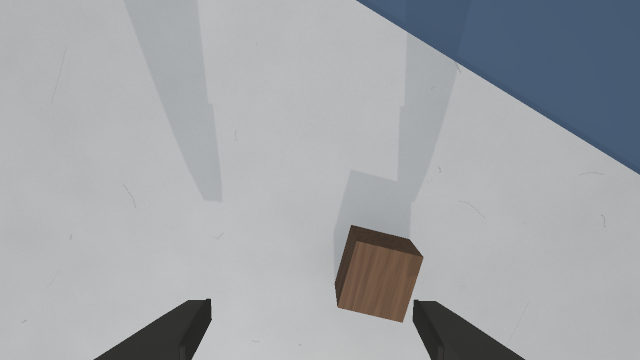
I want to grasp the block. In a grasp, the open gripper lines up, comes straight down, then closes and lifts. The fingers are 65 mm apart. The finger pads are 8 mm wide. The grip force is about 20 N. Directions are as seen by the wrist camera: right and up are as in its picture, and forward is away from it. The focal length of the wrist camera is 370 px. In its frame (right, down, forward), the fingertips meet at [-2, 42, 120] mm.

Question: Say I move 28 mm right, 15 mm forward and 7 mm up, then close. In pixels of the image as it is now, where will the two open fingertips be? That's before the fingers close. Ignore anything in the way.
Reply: [301, 276] and [479, 277]

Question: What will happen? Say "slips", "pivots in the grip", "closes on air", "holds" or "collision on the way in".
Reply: holds

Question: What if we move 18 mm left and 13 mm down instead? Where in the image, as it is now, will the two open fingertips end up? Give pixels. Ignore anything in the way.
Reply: [155, 349] and [356, 350]

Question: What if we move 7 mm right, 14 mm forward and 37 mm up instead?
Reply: [242, 193] and [423, 194]

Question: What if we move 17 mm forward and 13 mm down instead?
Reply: [224, 327] and [400, 327]

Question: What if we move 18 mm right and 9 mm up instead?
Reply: [267, 282] and [467, 283]

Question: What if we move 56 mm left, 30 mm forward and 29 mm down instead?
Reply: [92, 355] and [254, 355]

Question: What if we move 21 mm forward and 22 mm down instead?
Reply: [227, 348] and [399, 349]
